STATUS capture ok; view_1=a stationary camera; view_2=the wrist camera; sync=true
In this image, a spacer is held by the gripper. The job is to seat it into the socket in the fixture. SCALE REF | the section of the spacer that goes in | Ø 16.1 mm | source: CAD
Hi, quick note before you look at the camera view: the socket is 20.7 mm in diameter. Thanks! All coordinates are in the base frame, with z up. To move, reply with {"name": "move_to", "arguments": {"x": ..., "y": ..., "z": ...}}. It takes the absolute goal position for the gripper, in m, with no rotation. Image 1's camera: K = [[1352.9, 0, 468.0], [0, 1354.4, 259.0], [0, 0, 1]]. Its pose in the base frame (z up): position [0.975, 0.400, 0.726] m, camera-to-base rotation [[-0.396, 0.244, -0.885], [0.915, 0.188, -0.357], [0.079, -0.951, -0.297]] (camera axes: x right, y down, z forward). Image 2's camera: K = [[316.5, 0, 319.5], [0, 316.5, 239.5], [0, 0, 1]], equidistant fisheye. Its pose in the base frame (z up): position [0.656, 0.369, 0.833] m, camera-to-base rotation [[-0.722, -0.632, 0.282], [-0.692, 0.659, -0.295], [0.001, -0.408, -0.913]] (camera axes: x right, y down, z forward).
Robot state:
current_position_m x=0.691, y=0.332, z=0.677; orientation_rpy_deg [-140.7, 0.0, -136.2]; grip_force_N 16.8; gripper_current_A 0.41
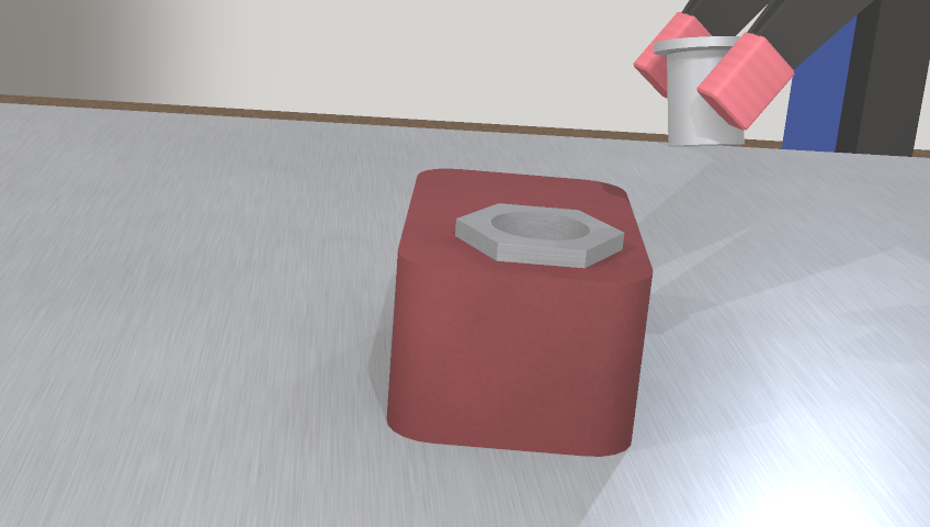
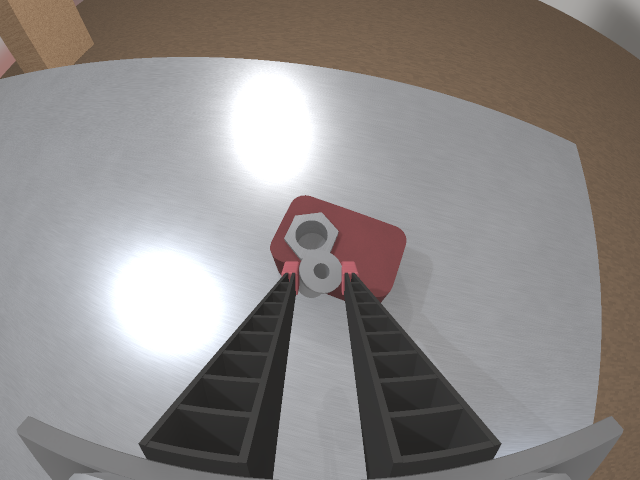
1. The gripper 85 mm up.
{"name": "move_to", "arguments": {"x": 0.691, "y": 0.332, "z": 0.762}}
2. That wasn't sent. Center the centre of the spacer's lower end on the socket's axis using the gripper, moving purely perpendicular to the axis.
{"name": "move_to", "arguments": {"x": 0.717, "y": 0.305, "z": 0.677}}
